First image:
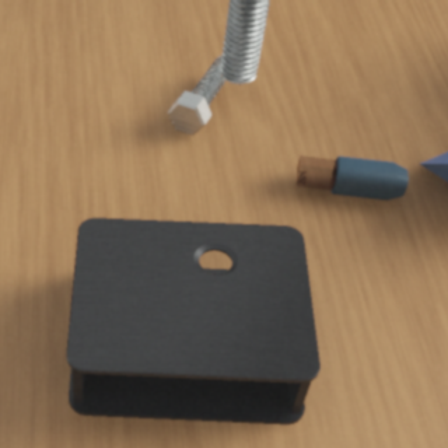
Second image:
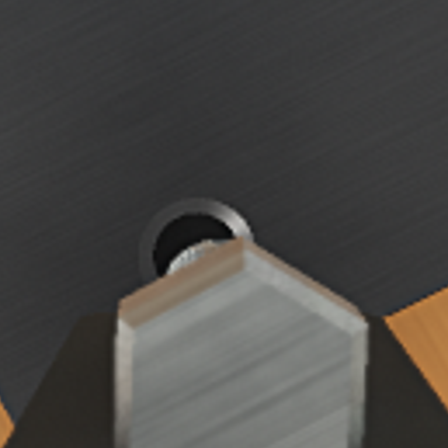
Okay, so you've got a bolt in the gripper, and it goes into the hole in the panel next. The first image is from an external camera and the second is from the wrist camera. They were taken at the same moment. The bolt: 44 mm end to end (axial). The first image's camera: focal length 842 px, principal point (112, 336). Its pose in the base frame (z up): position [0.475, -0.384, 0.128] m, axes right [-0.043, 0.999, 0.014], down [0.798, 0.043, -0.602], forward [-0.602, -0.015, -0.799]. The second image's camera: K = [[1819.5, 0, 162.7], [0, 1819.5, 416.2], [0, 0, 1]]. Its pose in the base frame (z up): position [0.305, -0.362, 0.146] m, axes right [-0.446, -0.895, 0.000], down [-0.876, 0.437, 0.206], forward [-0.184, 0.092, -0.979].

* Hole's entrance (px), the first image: (216, 259)
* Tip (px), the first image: (238, 73)
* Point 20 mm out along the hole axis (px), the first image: (222, 218)
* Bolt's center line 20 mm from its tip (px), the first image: (248, 5)
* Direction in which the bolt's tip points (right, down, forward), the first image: [-0.01, 0.60, 0.80]
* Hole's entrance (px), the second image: (197, 257)
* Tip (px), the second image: (219, 294)
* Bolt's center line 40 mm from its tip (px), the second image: (237, 381)
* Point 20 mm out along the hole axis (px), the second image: (200, 277)
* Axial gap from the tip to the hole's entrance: 79 mm
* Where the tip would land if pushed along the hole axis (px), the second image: (200, 208)
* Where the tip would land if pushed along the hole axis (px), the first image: (207, 270)
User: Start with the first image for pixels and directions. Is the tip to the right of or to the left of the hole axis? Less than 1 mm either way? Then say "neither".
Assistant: Left
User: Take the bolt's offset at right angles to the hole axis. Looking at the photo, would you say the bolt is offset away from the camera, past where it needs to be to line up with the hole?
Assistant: No
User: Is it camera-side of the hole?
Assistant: Yes.
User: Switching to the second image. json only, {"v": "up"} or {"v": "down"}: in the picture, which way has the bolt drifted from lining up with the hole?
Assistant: {"v": "up"}
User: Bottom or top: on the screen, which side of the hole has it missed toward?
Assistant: top
